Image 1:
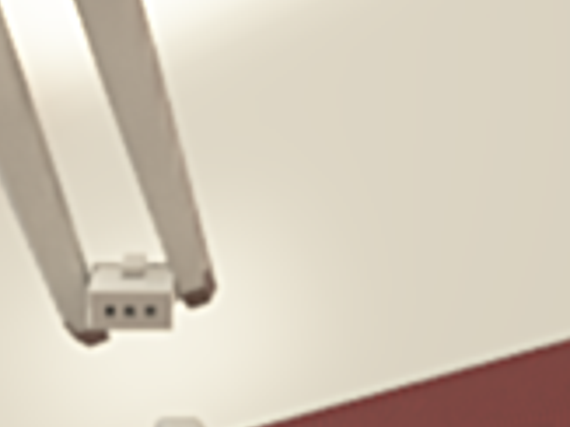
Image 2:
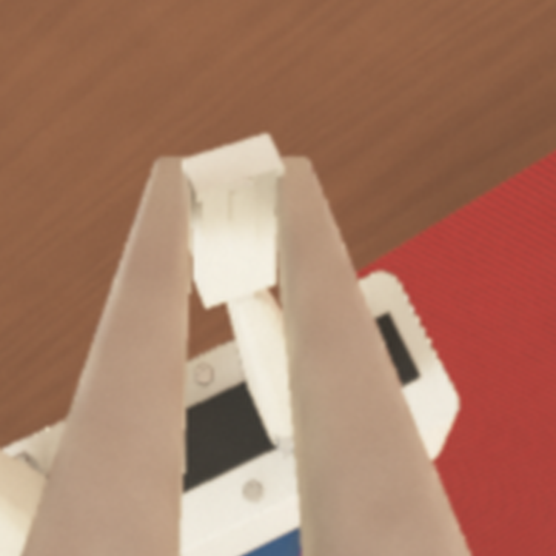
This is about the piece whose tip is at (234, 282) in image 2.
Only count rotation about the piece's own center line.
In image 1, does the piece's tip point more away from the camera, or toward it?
toward
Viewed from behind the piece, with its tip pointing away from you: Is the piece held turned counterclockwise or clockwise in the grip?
counterclockwise
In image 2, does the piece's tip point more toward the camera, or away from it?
away
